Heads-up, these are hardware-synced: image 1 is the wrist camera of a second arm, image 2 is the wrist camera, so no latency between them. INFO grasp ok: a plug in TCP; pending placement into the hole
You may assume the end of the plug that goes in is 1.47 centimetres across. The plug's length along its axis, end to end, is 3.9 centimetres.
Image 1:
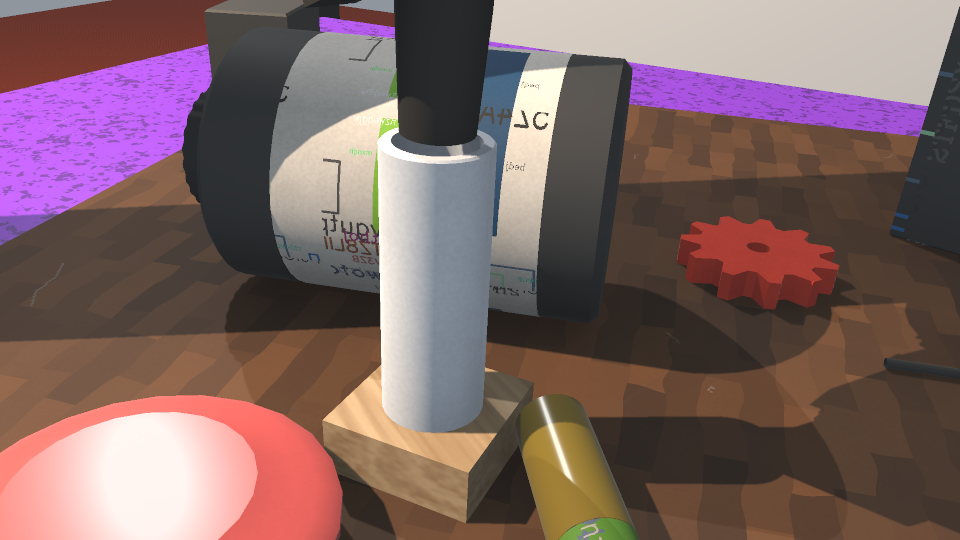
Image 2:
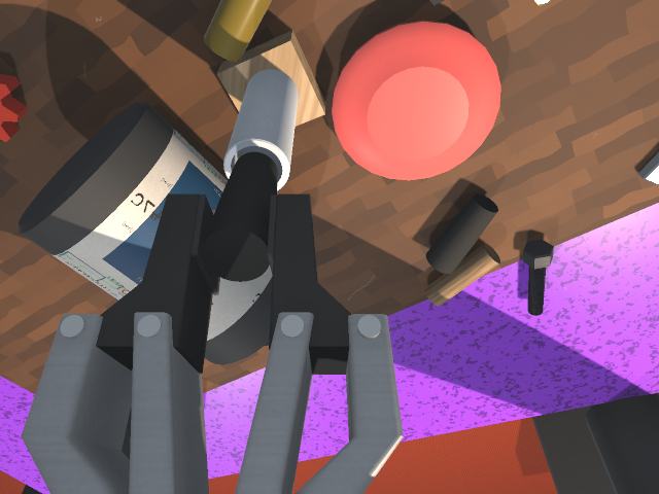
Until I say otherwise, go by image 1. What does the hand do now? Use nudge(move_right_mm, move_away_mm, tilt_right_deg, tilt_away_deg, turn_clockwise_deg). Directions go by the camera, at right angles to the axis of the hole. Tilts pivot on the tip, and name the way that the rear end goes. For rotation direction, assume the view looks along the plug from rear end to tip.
nudge(0.0, 0.1, -2, 2, 0)
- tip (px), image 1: (437, 131)
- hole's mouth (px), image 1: (437, 140)
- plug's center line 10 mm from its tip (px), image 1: (440, 69)
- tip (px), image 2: (256, 171)
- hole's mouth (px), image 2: (256, 168)
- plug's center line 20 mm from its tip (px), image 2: (247, 210)
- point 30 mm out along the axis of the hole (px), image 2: (242, 233)
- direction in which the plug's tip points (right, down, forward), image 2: [0.00, -0.62, 0.79]
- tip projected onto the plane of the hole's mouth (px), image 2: (256, 168)
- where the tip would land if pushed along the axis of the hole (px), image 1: (437, 140)
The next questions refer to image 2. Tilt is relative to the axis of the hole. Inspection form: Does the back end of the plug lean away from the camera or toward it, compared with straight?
The back end leans 3° toward the camera.
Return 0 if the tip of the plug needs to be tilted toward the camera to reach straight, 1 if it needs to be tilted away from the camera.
0
